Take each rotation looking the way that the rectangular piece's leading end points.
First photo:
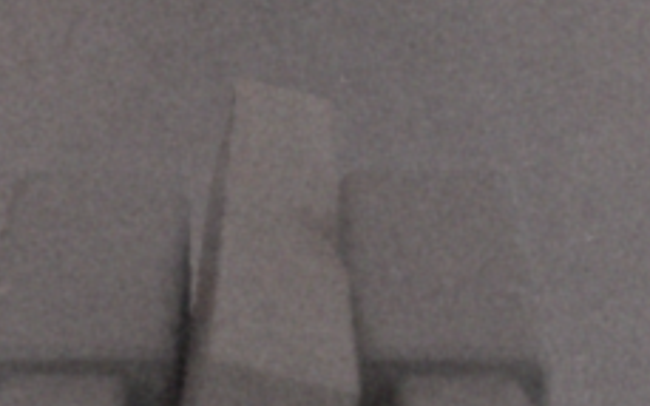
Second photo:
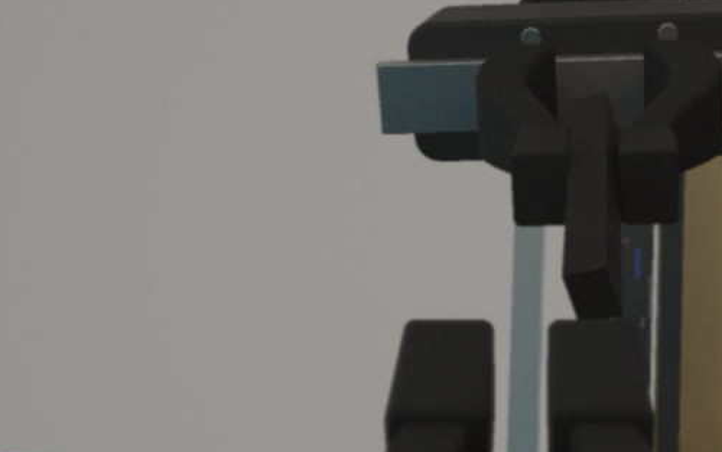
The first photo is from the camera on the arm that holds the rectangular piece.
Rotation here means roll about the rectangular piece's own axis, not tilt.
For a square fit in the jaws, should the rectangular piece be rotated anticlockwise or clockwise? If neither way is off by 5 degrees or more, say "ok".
Anticlockwise
